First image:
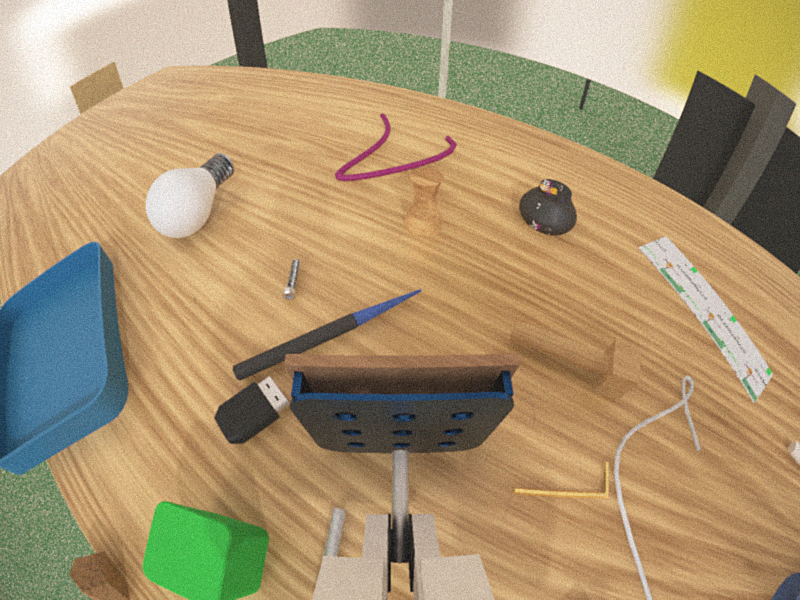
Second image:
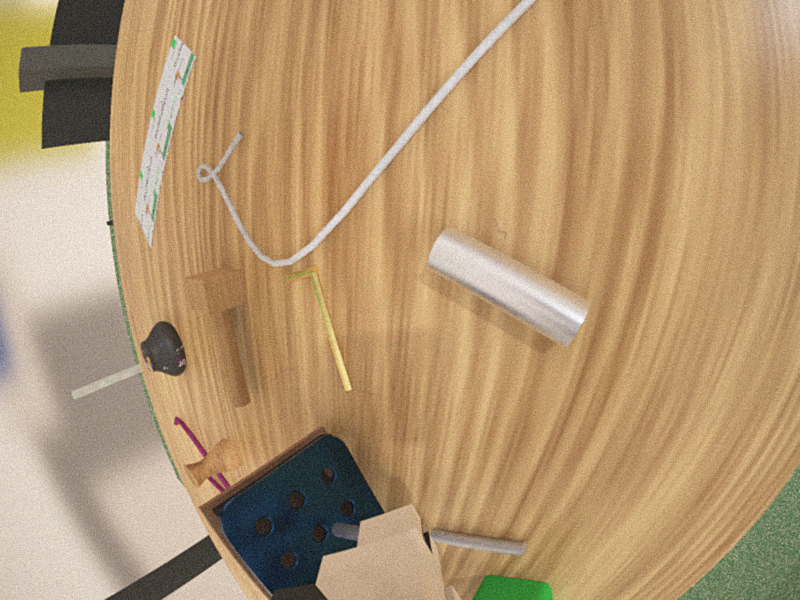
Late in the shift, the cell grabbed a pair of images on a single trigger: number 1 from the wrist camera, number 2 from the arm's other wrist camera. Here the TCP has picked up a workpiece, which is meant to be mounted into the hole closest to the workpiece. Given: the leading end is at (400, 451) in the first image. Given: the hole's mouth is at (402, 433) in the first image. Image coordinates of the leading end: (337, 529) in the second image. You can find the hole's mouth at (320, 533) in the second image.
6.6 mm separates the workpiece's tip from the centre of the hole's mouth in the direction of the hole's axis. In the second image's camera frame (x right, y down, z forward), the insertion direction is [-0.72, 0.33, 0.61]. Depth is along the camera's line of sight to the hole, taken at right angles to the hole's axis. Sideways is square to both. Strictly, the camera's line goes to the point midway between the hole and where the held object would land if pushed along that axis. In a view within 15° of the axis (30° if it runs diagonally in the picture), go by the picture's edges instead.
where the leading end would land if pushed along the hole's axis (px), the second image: (329, 527)
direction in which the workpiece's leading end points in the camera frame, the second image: [-0.75, 0.33, 0.58]
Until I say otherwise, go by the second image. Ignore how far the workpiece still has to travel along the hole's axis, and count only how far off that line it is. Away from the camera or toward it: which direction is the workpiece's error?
Away from the camera.
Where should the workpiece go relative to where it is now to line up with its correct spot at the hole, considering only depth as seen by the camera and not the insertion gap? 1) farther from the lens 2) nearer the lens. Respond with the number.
2
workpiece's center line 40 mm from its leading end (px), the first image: (399, 547)
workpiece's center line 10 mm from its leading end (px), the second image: (352, 532)
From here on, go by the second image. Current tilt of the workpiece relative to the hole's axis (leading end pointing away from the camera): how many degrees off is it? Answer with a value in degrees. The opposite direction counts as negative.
-2
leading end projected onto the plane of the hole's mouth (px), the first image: (400, 436)
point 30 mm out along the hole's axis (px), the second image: (363, 544)
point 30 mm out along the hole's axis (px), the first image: (403, 506)
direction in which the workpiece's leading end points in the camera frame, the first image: [0.02, -0.82, 0.58]
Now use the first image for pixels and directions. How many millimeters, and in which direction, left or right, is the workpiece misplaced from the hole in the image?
0.8 mm, left
